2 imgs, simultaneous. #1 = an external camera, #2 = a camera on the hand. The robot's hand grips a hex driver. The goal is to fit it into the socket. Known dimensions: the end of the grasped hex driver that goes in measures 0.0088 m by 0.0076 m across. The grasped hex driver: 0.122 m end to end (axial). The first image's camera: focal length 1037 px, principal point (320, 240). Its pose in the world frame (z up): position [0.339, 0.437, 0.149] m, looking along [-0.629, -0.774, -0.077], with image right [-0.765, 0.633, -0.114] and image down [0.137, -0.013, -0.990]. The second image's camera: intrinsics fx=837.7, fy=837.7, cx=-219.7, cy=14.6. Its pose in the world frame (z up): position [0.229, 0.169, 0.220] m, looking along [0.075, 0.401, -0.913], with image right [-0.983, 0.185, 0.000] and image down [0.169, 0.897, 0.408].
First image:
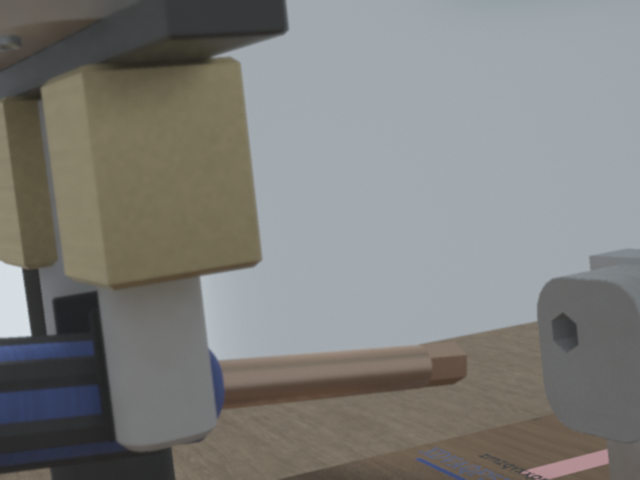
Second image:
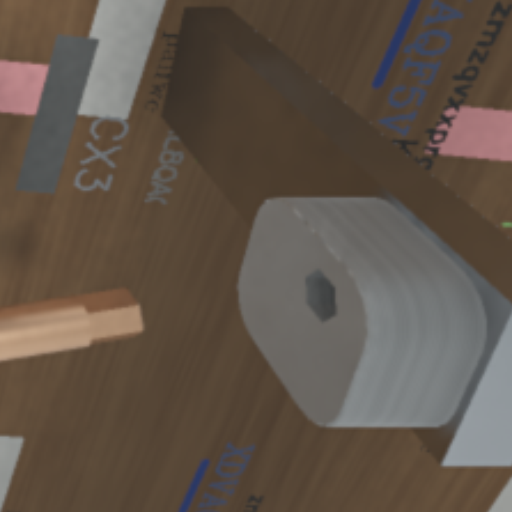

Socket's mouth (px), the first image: (564, 332)
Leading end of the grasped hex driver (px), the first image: (456, 363)
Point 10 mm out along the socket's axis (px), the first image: (530, 340)
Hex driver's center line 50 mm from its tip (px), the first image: (243, 382)
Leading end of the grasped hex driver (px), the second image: (132, 311)
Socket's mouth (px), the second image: (320, 295)
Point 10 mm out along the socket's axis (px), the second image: (264, 295)
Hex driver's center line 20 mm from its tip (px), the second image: (26, 329)
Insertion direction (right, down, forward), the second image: [1.00, 0.00, 0.00]
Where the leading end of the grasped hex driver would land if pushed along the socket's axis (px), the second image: (315, 311)
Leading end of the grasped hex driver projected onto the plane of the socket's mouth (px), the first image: (576, 334)
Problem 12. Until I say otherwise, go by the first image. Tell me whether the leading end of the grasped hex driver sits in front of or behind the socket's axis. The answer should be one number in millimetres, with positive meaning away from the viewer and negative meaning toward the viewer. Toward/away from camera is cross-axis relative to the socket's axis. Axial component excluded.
-3.7
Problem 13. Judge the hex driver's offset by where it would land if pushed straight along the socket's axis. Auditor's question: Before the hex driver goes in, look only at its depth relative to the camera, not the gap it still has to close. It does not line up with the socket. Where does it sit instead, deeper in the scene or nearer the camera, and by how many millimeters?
Nearer the camera, 3.7 mm
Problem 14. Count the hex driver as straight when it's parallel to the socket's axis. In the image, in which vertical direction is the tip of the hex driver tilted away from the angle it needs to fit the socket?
Down
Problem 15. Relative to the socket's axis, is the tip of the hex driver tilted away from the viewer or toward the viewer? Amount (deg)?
Away, 6°
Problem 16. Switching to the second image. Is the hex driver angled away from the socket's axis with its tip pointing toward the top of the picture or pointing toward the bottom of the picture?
Up
